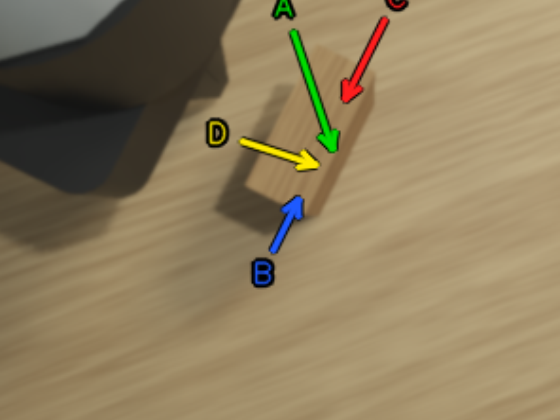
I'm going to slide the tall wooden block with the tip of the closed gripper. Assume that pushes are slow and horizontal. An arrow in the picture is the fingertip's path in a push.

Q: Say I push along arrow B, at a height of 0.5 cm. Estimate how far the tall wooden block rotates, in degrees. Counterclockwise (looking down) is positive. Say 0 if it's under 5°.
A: 0
